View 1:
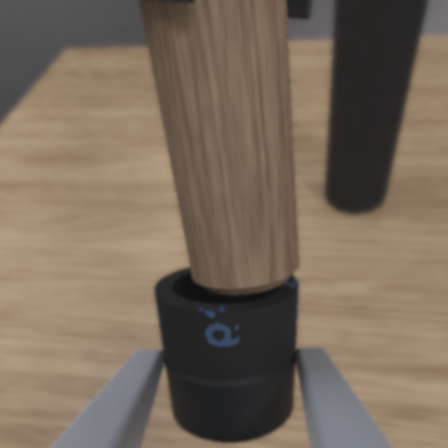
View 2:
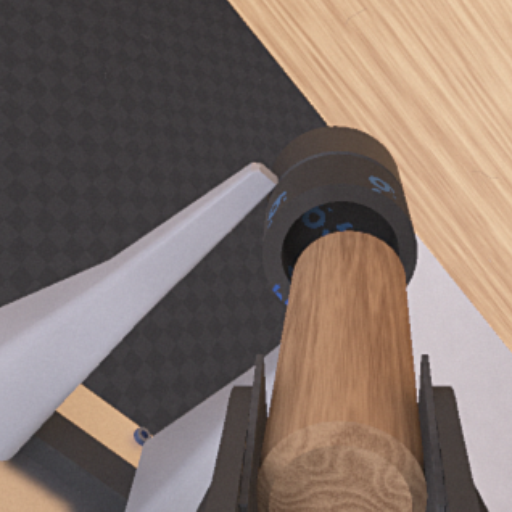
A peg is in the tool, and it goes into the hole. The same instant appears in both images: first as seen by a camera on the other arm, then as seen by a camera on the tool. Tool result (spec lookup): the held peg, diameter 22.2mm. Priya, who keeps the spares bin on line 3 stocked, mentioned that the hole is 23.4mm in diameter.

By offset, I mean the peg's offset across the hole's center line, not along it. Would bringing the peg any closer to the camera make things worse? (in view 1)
Yes
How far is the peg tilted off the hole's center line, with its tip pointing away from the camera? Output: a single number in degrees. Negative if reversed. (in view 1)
0.0
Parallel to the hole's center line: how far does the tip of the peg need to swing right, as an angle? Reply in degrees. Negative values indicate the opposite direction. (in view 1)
-5.3
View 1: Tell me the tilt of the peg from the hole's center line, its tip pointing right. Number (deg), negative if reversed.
5.3
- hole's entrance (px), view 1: (227, 283)
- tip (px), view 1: (246, 277)
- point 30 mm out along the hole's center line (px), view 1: (218, 121)
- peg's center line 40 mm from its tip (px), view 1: (217, 36)
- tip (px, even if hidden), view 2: (349, 279)
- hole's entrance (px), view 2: (340, 255)
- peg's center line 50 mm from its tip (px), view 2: (342, 445)
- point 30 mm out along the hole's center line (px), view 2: (347, 345)
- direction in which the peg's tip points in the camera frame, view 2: [0.03, -0.25, 0.97]
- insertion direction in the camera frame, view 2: [-0.04, -0.31, 0.95]
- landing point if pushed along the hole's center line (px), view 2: (348, 274)
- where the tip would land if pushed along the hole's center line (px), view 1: (246, 285)
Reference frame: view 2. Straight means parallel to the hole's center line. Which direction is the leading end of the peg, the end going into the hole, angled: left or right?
right
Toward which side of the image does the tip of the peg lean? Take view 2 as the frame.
Right
